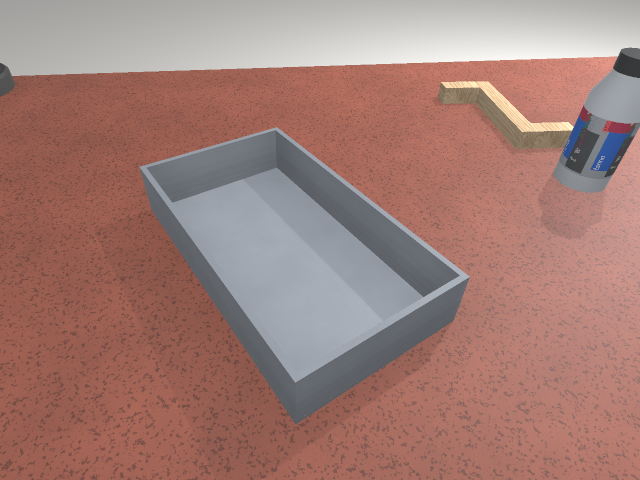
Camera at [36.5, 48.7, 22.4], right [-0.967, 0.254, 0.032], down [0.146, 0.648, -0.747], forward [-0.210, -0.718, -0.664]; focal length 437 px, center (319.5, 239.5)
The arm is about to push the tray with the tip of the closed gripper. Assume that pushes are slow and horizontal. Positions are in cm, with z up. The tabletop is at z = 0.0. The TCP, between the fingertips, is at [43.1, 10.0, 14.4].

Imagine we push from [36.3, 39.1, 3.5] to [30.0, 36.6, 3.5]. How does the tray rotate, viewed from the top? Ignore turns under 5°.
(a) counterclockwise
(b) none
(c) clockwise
a
